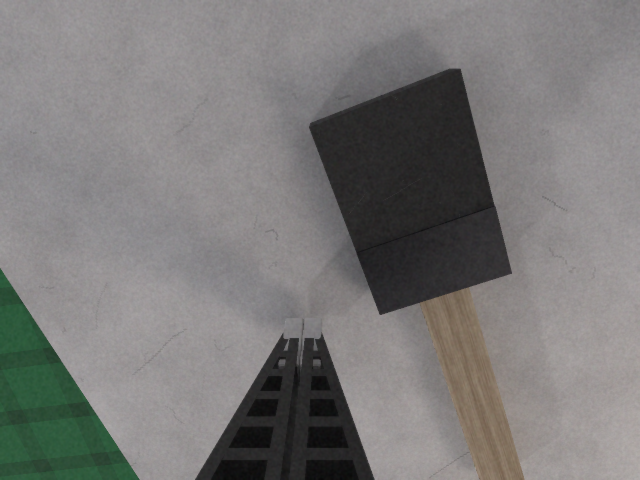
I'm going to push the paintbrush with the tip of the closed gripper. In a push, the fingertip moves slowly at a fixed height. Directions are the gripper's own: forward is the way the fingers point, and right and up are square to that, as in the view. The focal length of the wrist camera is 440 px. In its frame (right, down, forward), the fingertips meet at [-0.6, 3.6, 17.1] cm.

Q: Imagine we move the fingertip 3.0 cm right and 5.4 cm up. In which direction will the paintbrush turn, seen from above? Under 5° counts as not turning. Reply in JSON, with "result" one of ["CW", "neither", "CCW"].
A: {"result": "CW"}

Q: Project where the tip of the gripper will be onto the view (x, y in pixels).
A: [388, 198]
